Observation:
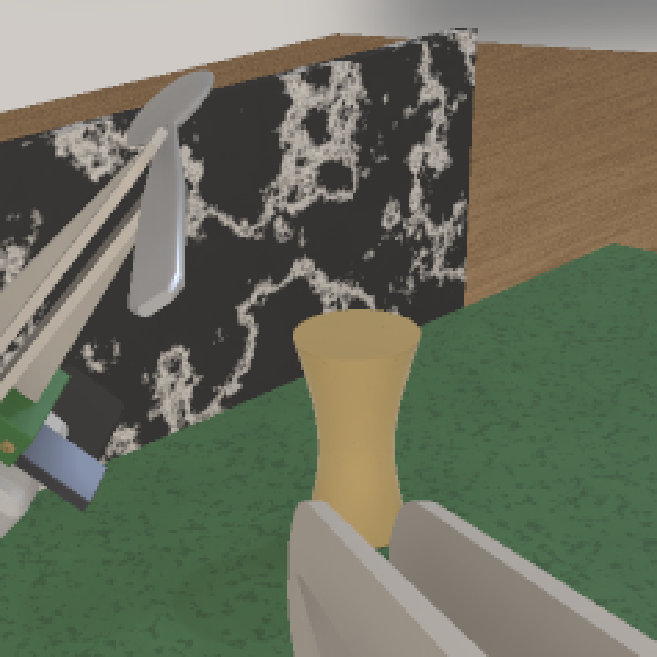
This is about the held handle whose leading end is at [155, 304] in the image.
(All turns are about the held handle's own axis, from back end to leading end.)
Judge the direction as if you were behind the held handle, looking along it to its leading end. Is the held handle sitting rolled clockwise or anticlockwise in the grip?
Anticlockwise
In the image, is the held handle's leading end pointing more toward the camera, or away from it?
Toward
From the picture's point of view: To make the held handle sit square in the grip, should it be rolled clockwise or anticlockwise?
Anticlockwise
